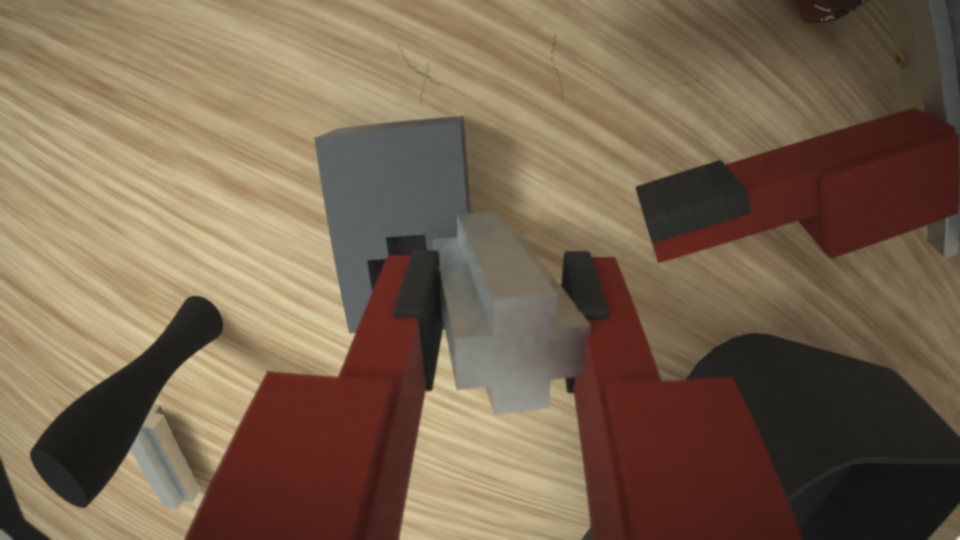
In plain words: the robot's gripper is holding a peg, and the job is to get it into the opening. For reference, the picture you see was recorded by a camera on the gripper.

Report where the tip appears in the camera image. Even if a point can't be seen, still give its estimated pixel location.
(477, 254)
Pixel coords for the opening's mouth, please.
(410, 275)
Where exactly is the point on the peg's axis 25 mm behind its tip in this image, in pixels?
(495, 293)
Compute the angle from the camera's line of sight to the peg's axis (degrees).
22
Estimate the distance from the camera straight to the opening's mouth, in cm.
13.2 cm
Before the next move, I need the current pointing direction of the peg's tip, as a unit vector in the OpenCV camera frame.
[-0.14, -0.37, 0.92]
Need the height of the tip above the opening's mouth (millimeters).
3.3
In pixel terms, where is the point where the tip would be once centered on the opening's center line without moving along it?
(408, 280)
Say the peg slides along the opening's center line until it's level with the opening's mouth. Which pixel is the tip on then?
(477, 249)
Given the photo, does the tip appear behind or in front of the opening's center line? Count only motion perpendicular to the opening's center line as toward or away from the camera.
In front
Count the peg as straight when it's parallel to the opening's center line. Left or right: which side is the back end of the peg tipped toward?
Right
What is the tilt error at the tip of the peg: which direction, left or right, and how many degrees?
Left, 9°
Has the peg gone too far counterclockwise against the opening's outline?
No
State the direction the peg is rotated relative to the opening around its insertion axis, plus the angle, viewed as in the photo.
clockwise, 3°
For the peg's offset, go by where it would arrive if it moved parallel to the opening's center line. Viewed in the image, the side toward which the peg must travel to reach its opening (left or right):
Left
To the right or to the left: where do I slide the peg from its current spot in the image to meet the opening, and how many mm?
To the left, 16.5 mm
